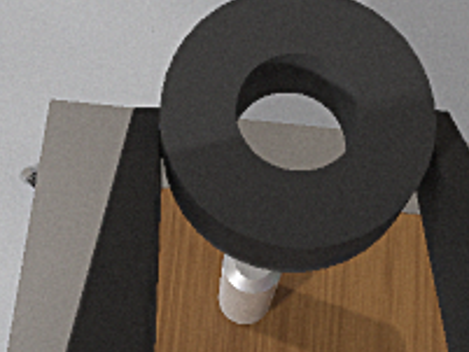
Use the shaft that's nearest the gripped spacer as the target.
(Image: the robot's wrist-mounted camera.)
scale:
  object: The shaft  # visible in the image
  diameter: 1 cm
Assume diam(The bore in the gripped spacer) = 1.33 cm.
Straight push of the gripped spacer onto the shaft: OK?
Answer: Yes. It's lined up and straight, so push it straight on.

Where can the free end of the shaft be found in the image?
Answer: [253, 260]

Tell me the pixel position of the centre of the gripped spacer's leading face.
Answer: [288, 146]

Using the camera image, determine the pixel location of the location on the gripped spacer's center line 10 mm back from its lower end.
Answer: [296, 117]

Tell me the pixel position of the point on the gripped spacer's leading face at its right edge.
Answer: [414, 146]

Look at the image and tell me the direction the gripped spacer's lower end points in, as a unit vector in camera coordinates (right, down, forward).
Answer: [-0.01, 0.42, 0.91]

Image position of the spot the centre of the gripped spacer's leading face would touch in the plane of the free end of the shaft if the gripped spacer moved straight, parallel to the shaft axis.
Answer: [258, 258]

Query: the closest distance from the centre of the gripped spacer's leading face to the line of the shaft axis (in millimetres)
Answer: 0.9 mm
